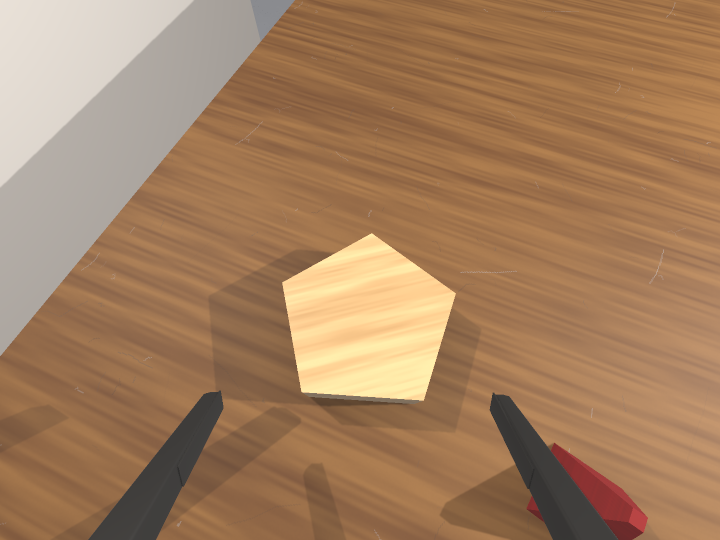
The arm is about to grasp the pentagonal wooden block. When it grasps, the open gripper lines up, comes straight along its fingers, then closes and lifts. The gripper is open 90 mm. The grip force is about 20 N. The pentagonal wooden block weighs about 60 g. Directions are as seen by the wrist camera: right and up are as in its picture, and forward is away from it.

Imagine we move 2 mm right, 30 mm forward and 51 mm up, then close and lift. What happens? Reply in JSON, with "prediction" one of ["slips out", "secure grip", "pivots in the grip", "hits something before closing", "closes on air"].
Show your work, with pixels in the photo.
Open fingertips: (256, 251) and (468, 253)
Their height above the table: 40 mm
Way in: clear.
Between the pads: nothing. They close 19 mm short of it.
Answer: {"prediction": "closes on air"}

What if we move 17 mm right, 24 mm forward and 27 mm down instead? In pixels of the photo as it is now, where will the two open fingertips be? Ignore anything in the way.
(288, 443) and (510, 445)

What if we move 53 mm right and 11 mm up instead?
(381, 366) and (649, 369)
